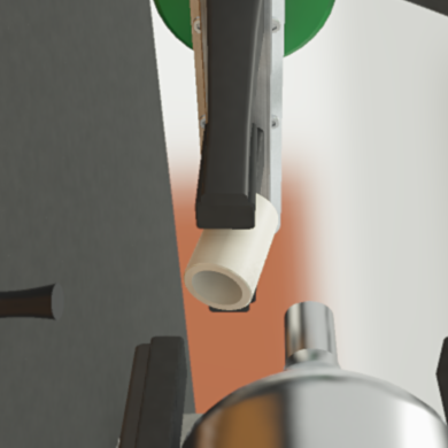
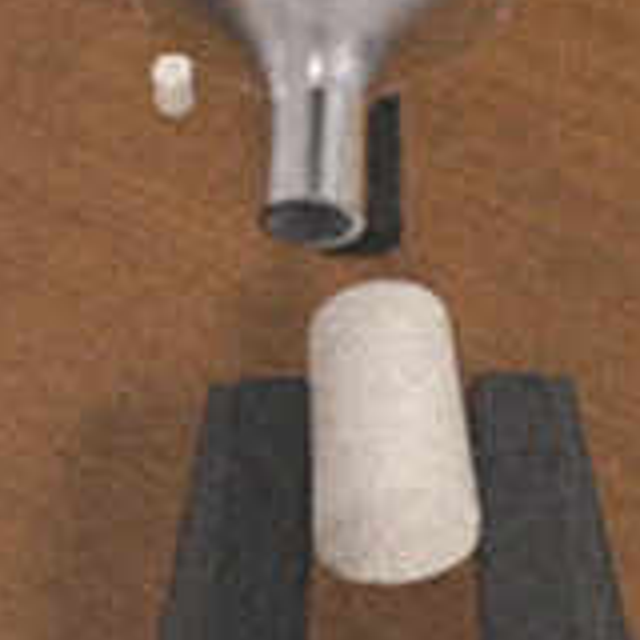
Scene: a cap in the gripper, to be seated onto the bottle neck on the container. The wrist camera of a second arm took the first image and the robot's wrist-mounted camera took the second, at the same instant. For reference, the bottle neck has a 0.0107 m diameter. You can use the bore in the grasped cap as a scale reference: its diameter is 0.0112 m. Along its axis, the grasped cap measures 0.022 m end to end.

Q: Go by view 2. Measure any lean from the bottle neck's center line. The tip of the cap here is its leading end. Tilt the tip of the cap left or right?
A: Right

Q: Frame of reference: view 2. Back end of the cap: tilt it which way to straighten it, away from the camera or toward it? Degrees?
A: Away from the camera, 16°

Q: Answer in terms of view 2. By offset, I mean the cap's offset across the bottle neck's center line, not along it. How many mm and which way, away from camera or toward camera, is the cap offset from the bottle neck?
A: 19.1 mm away from the camera.

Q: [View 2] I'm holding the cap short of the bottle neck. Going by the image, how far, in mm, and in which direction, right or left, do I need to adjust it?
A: 7.3 mm, left

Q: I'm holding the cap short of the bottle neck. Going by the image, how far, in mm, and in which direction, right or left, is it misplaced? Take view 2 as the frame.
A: 7.3 mm, right
